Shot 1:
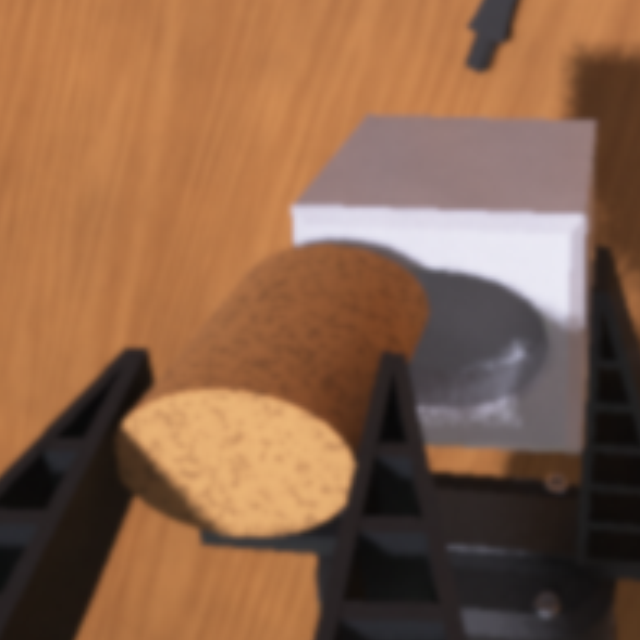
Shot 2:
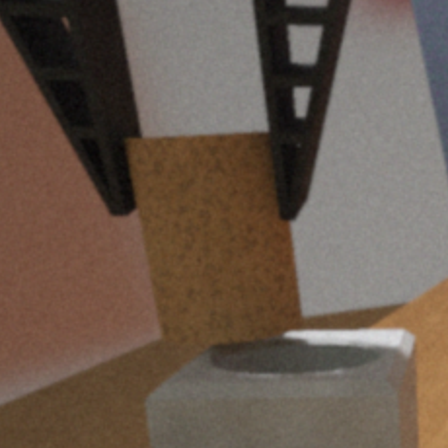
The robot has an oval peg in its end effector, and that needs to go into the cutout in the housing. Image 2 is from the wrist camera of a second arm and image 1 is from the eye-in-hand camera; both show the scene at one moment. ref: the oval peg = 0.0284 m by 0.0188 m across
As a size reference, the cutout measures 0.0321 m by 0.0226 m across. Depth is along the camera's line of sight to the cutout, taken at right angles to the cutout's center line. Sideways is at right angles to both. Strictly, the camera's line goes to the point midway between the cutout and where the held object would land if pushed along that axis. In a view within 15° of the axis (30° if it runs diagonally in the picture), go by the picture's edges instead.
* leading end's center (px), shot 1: (333, 303)
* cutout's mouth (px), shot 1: (440, 343)
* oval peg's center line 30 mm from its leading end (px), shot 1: (260, 419)
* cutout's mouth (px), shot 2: (299, 354)
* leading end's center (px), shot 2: (233, 330)
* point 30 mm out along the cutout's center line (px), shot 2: (287, 200)
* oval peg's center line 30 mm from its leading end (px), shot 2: (210, 182)
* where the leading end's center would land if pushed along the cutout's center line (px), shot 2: (235, 345)
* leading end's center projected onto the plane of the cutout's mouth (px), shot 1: (339, 293)

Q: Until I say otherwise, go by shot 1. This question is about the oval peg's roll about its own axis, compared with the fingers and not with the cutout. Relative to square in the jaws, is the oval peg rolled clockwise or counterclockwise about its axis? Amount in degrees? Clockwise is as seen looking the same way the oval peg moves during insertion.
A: 0 deg

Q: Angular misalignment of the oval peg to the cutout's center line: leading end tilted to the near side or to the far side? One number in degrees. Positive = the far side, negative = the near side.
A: -3

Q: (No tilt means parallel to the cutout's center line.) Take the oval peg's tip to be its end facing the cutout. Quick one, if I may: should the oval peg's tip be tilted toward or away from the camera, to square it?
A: Away

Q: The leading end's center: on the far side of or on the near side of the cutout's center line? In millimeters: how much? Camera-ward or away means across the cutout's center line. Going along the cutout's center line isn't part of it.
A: near side, 1 mm
